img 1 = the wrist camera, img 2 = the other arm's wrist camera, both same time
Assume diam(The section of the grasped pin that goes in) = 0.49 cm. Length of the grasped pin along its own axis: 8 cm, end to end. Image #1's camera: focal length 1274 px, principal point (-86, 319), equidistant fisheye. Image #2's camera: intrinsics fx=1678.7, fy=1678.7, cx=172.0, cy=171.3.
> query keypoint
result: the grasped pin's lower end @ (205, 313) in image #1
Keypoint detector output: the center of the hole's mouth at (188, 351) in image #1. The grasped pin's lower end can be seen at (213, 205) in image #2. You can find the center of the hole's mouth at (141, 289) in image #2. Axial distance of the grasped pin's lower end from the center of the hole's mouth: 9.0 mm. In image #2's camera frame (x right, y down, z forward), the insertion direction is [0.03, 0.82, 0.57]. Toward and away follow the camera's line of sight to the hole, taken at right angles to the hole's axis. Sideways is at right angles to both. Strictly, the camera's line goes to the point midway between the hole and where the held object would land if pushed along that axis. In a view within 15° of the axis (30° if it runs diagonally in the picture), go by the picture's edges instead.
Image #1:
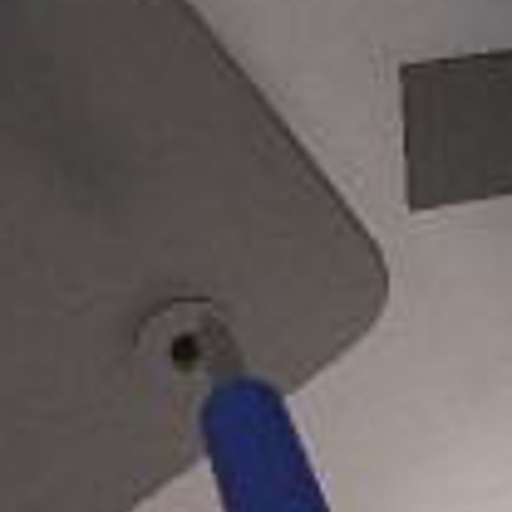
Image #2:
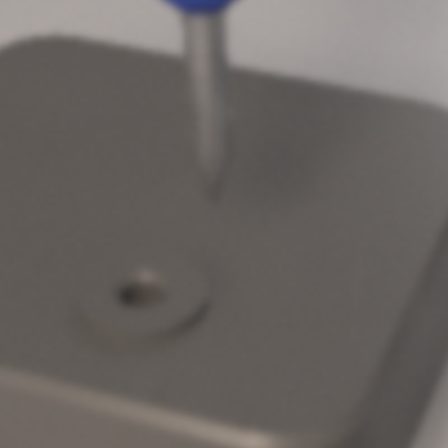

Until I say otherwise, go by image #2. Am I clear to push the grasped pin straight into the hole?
No. Tilt the grasped pin's back end 3° closer to the camera, pivoting on its tip. Shift the grasped pin 9.2 mm left and 4.5 mm closer to the camera. Then slide it straight in.
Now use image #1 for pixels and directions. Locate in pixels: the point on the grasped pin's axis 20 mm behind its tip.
(229, 380)
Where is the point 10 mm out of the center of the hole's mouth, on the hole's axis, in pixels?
(202, 382)
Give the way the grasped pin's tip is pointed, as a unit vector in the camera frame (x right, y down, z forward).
[0.05, -0.42, 0.91]
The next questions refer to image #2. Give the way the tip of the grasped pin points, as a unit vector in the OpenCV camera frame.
[0.06, 0.85, 0.53]
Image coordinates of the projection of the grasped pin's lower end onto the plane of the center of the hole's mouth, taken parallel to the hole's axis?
(214, 263)
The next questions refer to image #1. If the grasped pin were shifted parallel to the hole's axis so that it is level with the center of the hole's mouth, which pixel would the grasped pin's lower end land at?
(192, 288)
